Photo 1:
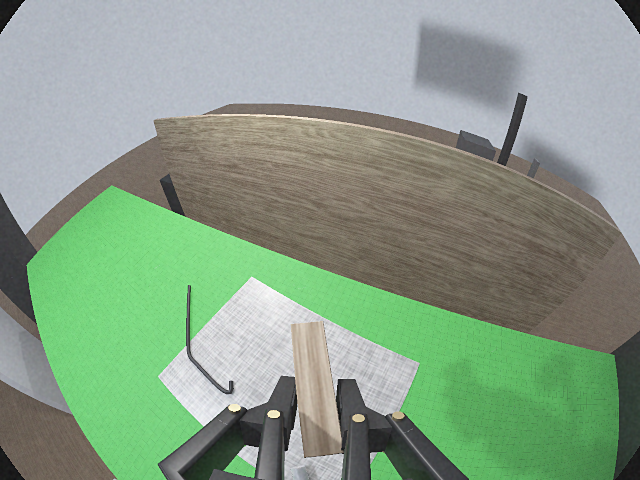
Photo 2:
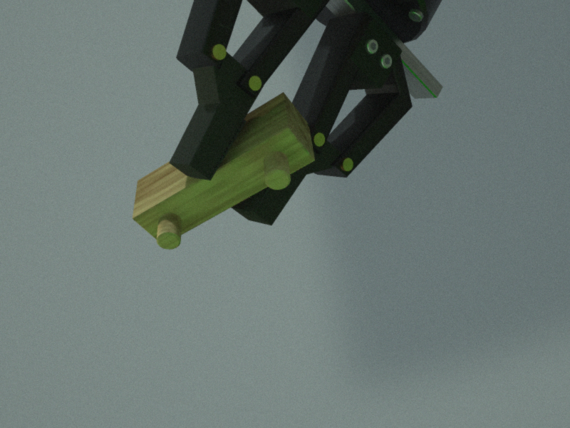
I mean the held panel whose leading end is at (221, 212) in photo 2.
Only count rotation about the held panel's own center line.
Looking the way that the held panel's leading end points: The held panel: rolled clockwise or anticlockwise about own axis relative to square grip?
anticlockwise

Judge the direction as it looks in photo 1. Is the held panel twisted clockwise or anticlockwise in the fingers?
anticlockwise

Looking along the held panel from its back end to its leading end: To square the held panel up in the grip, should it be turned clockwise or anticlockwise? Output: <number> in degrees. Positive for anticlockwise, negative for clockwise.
-10

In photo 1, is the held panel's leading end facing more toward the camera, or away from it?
away
